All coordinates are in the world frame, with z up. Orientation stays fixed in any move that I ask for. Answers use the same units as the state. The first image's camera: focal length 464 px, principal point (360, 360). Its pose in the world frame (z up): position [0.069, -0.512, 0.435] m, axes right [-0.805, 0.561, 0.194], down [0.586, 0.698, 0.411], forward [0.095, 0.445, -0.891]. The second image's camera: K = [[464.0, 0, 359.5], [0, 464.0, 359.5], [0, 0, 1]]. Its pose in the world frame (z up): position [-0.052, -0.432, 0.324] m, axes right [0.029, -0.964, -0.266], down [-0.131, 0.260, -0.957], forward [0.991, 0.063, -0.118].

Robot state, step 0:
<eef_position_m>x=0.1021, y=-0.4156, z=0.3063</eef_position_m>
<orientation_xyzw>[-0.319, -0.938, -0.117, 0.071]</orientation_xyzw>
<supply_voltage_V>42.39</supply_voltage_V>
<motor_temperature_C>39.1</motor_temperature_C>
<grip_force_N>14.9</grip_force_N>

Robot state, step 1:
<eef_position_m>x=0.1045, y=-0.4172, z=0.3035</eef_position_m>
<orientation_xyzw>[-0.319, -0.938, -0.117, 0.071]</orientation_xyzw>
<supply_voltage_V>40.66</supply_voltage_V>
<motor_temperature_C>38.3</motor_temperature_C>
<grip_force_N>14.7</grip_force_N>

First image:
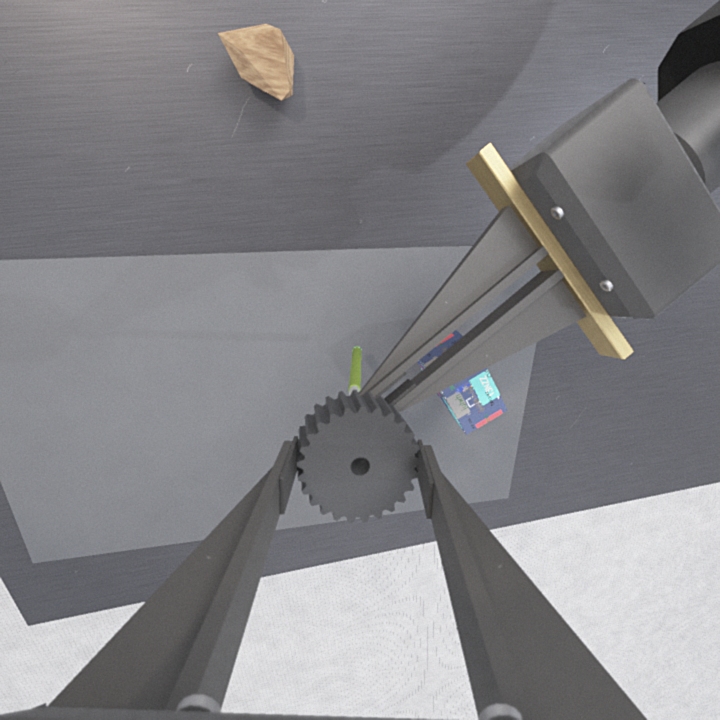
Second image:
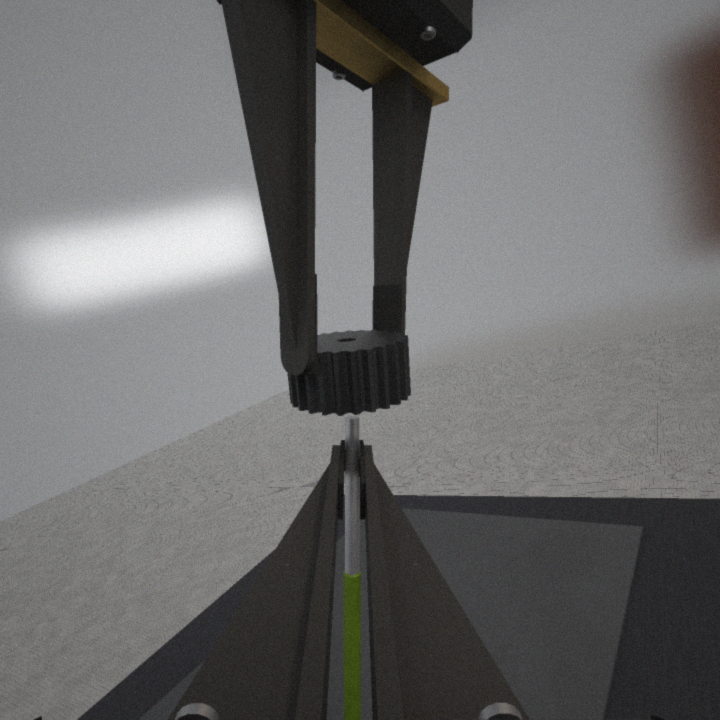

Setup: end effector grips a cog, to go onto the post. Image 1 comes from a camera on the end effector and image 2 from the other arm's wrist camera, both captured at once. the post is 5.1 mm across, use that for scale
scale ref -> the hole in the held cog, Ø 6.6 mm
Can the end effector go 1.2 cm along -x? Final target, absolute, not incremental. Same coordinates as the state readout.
x=0.0925, y=-0.4172, z=0.3035
